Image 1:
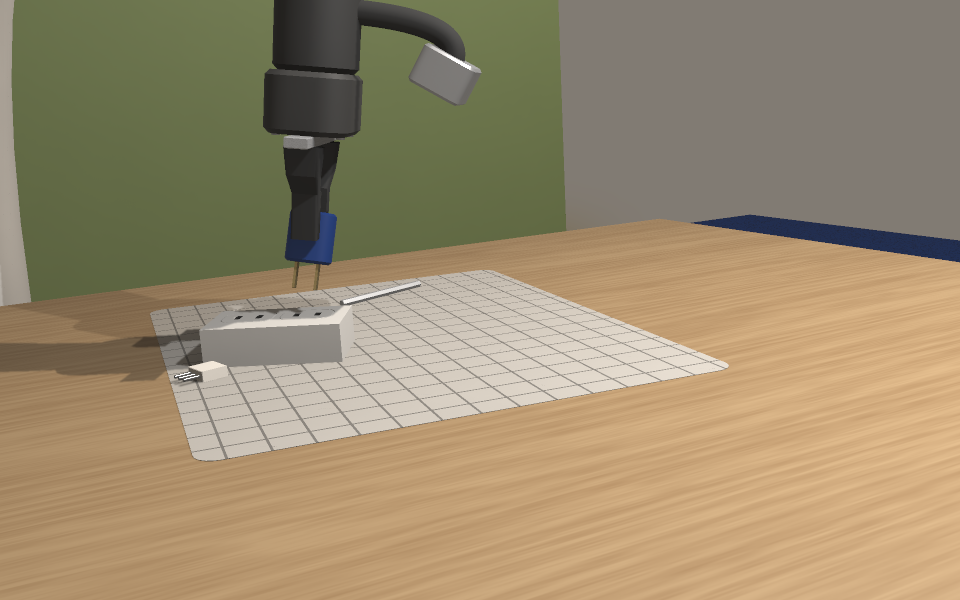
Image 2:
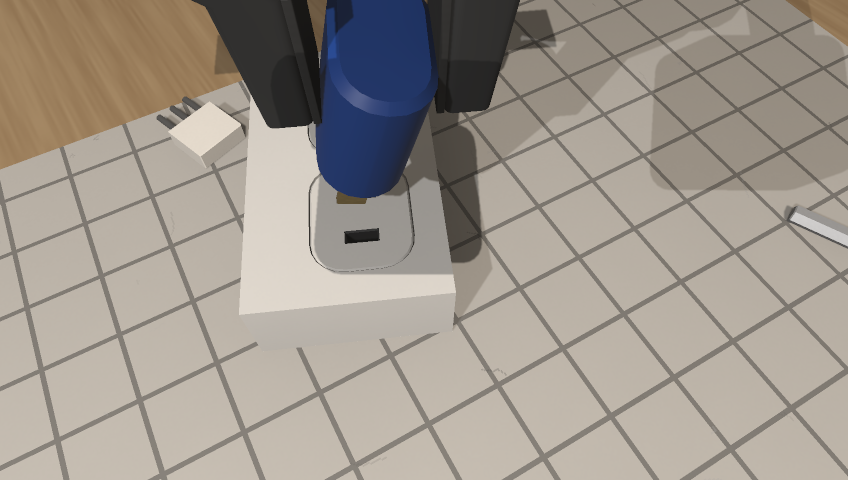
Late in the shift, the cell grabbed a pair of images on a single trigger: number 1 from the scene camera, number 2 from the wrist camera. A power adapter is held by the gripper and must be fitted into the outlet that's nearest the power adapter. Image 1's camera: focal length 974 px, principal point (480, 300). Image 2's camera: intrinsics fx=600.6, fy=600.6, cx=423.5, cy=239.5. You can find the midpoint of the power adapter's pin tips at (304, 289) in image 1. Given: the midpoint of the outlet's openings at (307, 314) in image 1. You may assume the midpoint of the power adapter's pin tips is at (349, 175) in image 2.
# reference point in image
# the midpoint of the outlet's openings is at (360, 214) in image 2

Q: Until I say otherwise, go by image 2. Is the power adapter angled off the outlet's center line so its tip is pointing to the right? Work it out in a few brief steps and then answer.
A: Tip at (349, 175)
30 mm back along its center line: (368, 95)
If it were straight, that would be at (330, 74)
The difference has a component of 33.4 px to the right
At about 5.61 px/mm, that's 33.4 / 5.61 = 6.0 mm
Its rear end leans asin(6.0 / 30) = 12° that way, so its tip points to the left
Answer: No
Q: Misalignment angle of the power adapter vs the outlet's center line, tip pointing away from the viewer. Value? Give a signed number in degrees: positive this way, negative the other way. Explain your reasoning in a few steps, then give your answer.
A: Tip at (349, 175)
30 mm back along its center line: (368, 95)
If it were straight, that would be at (330, 74)
The difference has a component of 22.4 px toward the viewer
At about 4.01 px/mm, that's 22.4 / 4.01 = 5.6 mm
Its rear end leans asin(5.6 / 30) = 11° that way, so its tip points away from the viewer
Answer: 11
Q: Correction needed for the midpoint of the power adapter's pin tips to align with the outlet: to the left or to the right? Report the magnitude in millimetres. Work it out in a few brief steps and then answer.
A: Tip at (349, 175), outlet at (360, 214)
Gap along the axis ≈ 15.6 mm
Pushed straight in, it lands at (356, 214)
Its miss has a component of 4.2 px to the left
Scale that way ≈ 4.1 px/mm
Offset = 4.2 / 4.1 = 1.0 mm
Answer: Right, 1.0 mm
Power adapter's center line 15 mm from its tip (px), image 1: (307, 264)
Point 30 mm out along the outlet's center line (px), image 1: (302, 265)
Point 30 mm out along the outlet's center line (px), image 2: (346, 131)
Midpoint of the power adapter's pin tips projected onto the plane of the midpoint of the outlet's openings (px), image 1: (307, 314)
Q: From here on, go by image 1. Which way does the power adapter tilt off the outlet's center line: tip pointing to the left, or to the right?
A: Left
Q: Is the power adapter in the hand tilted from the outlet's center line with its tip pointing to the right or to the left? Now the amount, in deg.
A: Left, 12°
